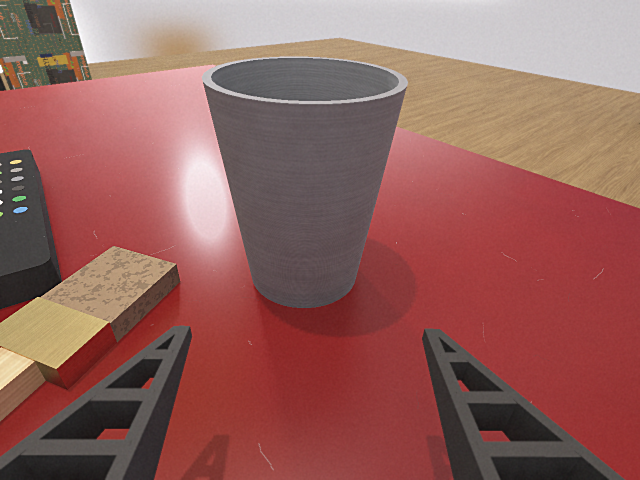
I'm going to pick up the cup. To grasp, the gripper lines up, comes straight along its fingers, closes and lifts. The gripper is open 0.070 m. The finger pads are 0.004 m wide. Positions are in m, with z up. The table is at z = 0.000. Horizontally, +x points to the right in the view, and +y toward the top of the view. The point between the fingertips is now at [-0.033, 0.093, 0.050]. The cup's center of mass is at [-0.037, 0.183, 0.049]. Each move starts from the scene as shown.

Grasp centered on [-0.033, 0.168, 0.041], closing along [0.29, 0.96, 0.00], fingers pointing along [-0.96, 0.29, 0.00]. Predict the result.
A finger hits the cup on the way in.

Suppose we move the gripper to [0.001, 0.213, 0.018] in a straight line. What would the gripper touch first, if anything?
The cup

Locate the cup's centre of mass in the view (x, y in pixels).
[304, 193]
